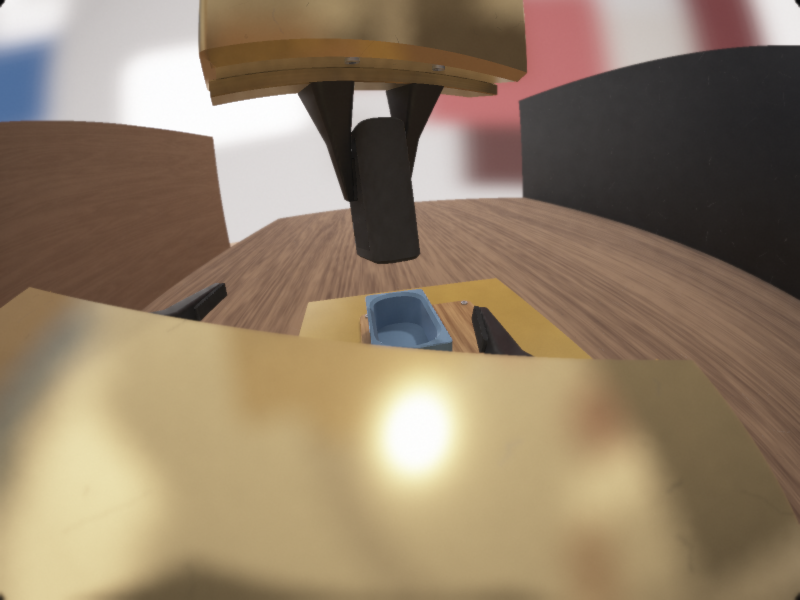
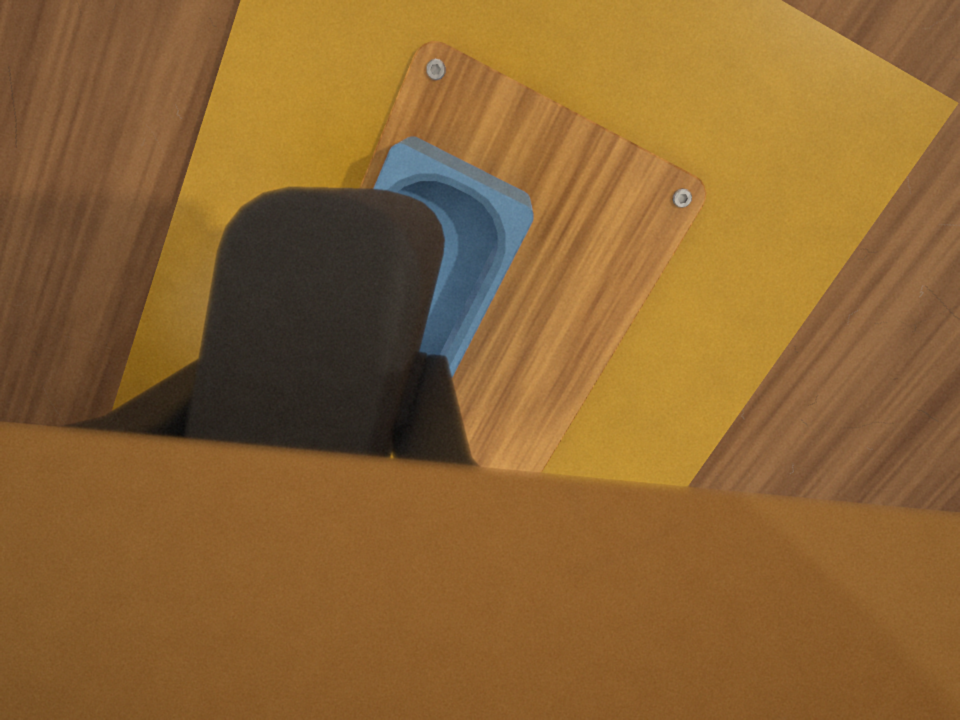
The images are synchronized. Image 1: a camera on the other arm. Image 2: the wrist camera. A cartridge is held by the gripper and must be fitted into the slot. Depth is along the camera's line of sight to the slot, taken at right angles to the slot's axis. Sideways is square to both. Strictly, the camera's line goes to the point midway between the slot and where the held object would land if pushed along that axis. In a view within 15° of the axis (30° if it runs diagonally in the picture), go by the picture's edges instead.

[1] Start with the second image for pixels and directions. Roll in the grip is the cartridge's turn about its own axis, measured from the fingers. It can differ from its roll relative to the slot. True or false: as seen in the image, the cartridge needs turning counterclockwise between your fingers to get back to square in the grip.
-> True
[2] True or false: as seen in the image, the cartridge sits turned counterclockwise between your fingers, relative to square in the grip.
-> False
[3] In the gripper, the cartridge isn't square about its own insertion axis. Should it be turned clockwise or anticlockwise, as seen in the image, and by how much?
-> anticlockwise, 10.1°
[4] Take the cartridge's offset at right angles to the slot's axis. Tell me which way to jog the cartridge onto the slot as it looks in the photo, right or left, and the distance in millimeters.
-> Right, 4.8 millimeters
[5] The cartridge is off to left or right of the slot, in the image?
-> Left
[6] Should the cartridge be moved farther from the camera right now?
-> Yes
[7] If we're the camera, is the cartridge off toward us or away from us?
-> toward us
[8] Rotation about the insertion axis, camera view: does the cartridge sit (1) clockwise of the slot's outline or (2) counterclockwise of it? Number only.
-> 2
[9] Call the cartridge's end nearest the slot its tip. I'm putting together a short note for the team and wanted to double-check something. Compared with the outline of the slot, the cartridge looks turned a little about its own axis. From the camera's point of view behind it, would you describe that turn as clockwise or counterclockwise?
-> Counterclockwise
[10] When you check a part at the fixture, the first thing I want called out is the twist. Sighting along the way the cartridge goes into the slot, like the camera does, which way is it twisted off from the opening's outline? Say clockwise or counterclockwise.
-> counterclockwise
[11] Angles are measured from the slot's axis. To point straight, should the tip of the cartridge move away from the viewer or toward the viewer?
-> toward
